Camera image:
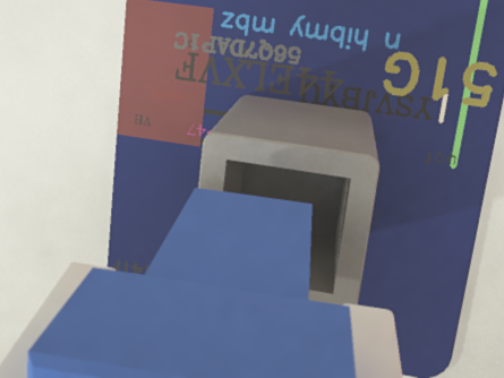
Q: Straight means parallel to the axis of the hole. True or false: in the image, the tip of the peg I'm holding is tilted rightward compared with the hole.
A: False
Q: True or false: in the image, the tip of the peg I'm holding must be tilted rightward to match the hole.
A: True
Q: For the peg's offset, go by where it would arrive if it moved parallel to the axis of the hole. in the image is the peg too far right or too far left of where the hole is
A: too far left
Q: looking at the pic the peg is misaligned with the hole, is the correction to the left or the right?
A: to the right
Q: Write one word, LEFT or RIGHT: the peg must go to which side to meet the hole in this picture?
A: RIGHT
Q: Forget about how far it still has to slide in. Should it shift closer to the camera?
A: Yes
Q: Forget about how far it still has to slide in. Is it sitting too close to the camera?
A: No
